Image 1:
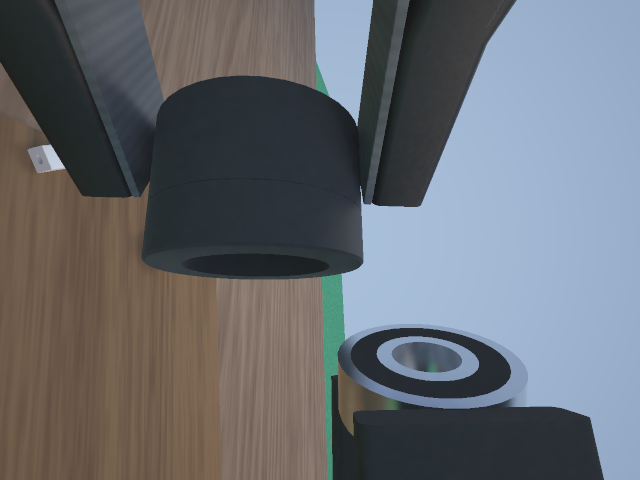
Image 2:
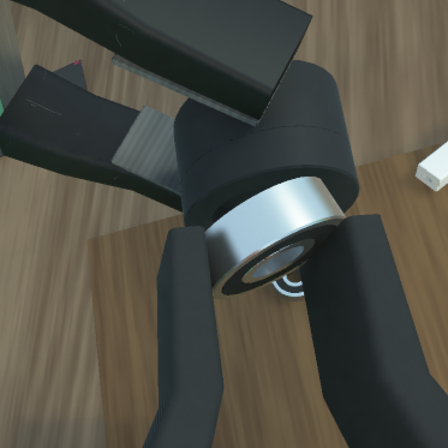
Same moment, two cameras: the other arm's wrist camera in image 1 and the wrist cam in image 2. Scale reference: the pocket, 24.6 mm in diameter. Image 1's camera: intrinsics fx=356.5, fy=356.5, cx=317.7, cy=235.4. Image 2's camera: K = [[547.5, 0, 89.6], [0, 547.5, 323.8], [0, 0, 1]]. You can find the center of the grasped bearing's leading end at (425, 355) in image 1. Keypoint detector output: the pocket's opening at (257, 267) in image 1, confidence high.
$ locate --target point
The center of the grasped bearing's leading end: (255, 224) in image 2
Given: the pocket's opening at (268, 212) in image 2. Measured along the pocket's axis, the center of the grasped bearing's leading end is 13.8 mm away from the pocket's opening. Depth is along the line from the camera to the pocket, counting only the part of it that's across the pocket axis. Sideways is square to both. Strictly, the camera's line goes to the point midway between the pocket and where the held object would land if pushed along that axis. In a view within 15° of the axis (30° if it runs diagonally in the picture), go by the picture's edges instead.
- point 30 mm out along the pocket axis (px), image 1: (251, 465)
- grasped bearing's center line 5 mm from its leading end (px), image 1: (425, 390)
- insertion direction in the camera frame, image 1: [-0.01, -0.97, 0.24]
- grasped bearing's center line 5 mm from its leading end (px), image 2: (270, 249)
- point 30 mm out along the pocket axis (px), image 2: (291, 348)
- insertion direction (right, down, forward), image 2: [-0.06, -0.96, 0.28]
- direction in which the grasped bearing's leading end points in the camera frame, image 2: [-0.41, -0.87, 0.29]
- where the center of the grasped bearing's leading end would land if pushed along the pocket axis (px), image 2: (243, 151)
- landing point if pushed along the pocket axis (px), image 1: (417, 254)
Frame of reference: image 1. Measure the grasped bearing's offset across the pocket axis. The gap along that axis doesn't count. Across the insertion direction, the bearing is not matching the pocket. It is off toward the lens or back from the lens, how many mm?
Toward the lens, 9.1 mm.
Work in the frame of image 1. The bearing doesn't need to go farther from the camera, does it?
Yes, it does.
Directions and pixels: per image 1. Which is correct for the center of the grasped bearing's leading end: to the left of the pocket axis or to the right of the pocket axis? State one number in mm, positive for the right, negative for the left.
25.0
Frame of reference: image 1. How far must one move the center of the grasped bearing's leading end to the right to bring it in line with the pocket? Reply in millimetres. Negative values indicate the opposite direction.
-25.0
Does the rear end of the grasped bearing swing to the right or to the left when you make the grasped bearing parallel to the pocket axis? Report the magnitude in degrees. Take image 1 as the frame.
0.0°
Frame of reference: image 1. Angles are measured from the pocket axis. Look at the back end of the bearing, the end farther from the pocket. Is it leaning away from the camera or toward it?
Away
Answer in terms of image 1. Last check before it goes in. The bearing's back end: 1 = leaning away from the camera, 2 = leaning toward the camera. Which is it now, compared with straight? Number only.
1
